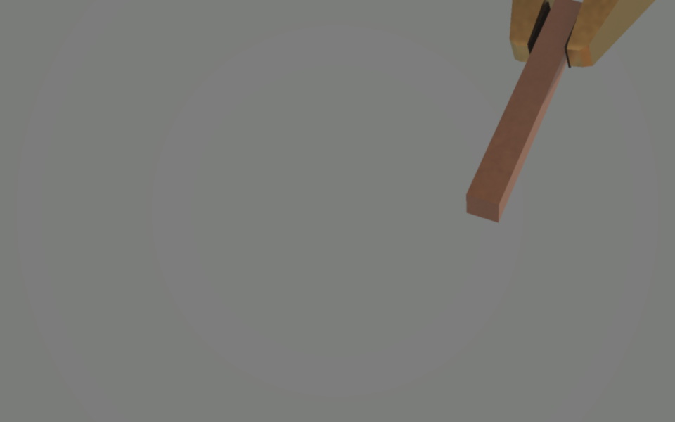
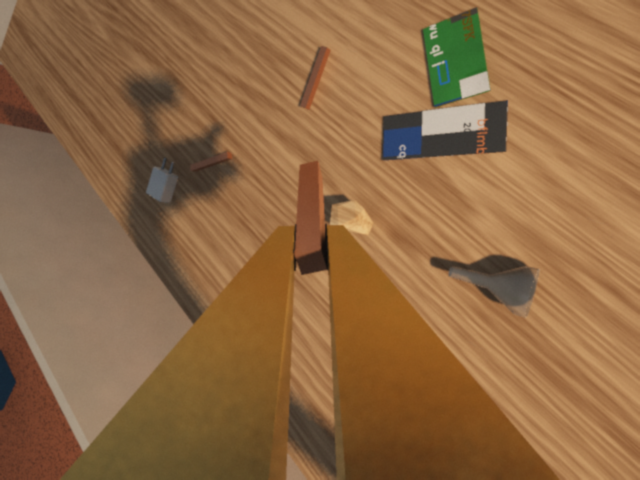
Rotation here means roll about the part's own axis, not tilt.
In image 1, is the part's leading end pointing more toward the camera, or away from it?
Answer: toward
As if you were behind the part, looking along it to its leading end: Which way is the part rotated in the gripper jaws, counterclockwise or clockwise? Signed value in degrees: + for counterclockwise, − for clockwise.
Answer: 13
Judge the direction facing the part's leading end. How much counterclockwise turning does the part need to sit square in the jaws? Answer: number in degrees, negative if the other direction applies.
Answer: 13
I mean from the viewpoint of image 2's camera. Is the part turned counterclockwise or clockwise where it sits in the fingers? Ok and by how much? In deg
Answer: 13° counterclockwise
